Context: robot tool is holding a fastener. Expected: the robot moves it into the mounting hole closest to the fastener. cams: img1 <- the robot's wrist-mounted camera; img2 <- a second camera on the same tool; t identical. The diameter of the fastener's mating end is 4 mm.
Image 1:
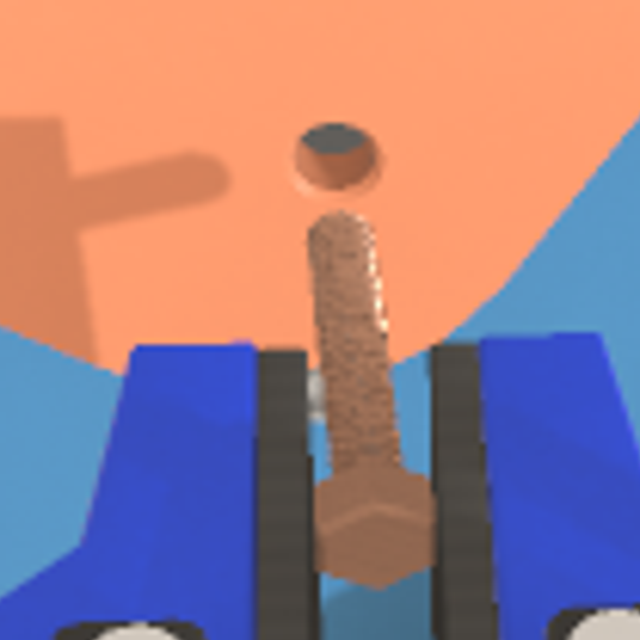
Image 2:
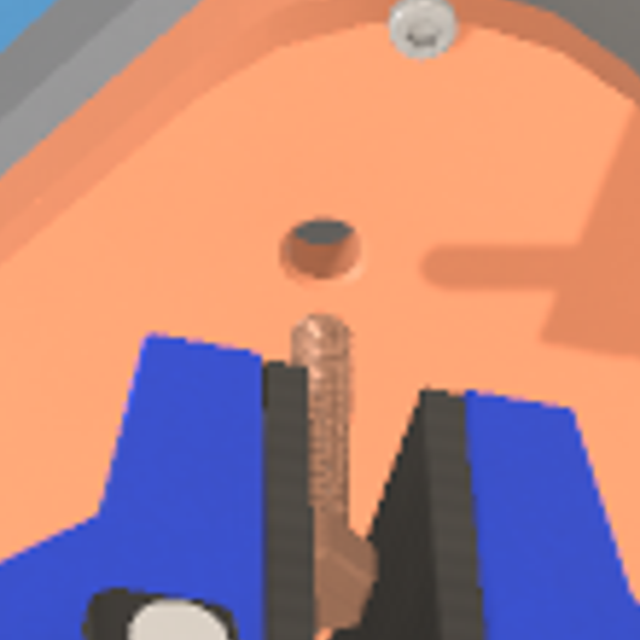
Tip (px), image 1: [339, 234]
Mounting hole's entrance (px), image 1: [334, 162]
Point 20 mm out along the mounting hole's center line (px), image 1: [339, 389]
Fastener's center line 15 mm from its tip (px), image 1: [361, 422]
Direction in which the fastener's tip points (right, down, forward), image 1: [-0.11, -0.80, 0.59]
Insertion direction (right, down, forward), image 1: [-0.05, -0.77, 0.64]
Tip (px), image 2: [321, 336]
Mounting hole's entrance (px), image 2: [324, 254]
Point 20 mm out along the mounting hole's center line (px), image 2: [333, 467]
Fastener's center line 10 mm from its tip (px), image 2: [317, 436]
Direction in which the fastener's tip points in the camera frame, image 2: [0.00, -0.72, 0.69]
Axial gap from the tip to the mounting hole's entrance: 7 mm
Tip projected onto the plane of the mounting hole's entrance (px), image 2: [318, 260]
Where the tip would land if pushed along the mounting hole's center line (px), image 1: [337, 154]
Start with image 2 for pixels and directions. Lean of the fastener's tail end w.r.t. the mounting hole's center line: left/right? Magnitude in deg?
Left, 3°
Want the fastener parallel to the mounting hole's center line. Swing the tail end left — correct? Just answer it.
No
